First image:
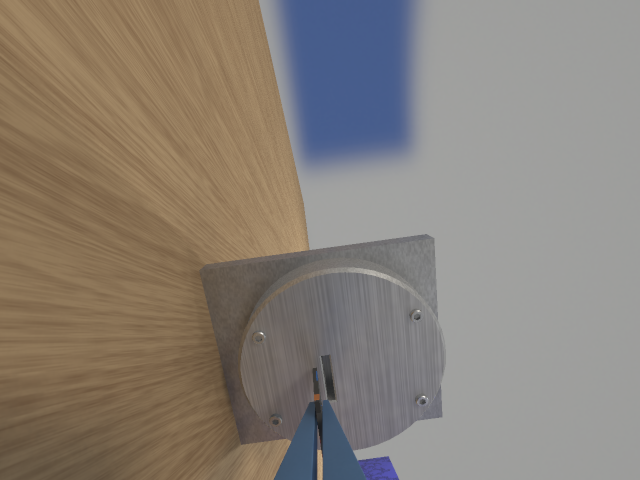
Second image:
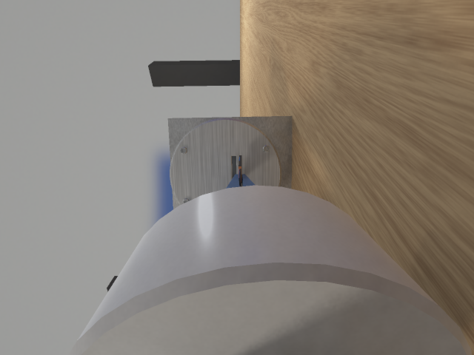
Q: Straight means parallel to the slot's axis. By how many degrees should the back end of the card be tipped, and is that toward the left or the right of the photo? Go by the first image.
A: 1.8°, toward the left.
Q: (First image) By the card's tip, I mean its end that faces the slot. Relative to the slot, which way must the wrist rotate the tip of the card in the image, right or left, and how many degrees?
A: Right, 1.8 degrees
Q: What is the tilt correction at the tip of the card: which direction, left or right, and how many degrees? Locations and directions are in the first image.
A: Right, 1.8°
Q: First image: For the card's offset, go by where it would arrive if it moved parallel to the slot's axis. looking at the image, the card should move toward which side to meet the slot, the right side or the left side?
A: the right side
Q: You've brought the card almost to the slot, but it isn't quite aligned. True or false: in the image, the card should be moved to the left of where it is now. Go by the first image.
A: False
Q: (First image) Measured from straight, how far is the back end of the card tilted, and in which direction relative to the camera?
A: 16.7°, toward the camera
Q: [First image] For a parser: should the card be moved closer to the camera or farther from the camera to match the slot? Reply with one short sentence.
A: It should be moved closer to the camera.
